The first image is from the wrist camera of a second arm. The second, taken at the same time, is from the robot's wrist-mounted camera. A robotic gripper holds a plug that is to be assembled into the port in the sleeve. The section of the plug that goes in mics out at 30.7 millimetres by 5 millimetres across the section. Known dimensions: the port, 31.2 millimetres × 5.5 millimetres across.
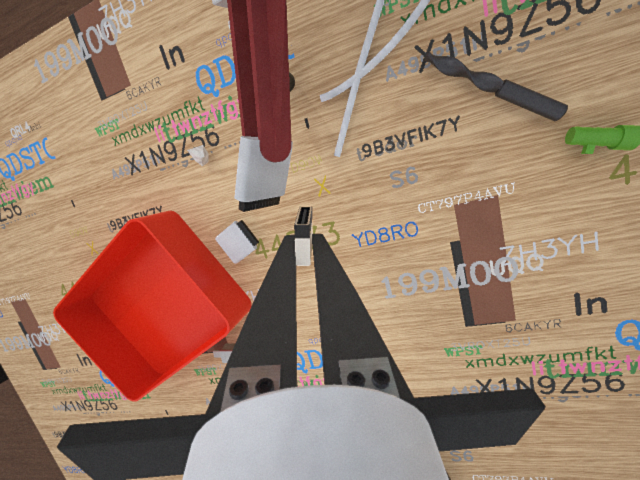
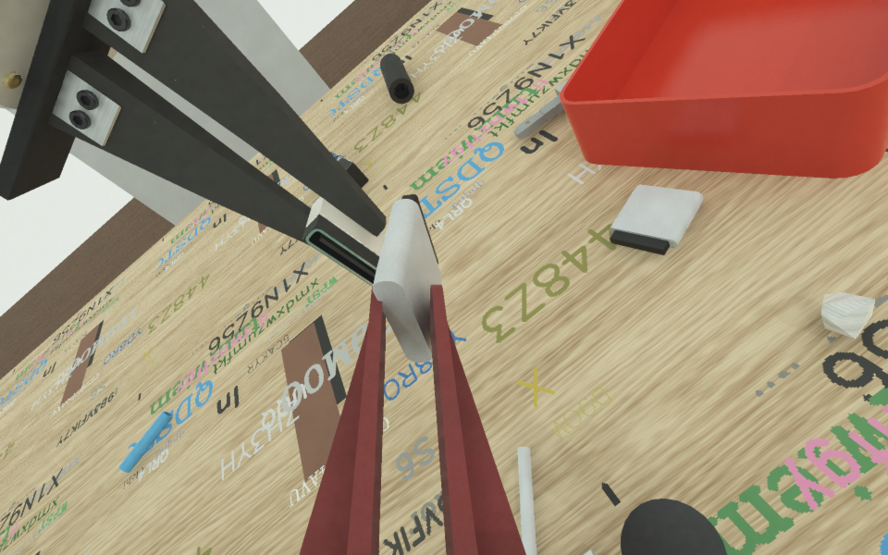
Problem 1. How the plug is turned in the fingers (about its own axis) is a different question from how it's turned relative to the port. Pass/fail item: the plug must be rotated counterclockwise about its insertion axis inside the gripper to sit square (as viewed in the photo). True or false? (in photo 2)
False
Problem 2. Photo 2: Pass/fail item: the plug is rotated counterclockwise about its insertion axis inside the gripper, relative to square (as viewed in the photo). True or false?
True
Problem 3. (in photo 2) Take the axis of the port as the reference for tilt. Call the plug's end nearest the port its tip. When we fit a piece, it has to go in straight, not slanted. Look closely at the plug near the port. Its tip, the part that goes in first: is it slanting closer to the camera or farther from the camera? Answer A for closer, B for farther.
A
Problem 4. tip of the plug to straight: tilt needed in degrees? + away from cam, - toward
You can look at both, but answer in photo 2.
+9°
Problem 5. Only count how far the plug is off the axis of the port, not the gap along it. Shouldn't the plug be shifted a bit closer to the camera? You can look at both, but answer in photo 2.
No
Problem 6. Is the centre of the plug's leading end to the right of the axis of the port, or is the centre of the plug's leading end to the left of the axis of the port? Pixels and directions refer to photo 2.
right
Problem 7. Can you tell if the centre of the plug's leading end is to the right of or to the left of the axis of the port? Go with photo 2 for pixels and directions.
right
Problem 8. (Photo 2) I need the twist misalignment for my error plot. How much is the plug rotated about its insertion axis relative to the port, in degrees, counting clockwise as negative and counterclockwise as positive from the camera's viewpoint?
-32°
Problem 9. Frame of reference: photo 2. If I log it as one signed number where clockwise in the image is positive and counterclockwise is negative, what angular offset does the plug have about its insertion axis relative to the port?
32°
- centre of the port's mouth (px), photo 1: (304, 214)
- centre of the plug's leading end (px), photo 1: (260, 206)
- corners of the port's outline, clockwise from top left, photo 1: (301, 206), (310, 206), (307, 224), (296, 224)
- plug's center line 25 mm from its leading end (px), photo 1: (265, 164)
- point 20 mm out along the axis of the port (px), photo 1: (303, 179)
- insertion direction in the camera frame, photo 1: [0.01, 0.92, 0.40]
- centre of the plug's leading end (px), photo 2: (421, 231)
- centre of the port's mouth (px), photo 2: (349, 260)
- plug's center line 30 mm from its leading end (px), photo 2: (409, 301)
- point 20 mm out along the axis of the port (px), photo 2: (344, 298)
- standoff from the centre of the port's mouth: 2.1 mm
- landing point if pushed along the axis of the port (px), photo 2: (421, 227)
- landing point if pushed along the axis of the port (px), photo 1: (260, 210)
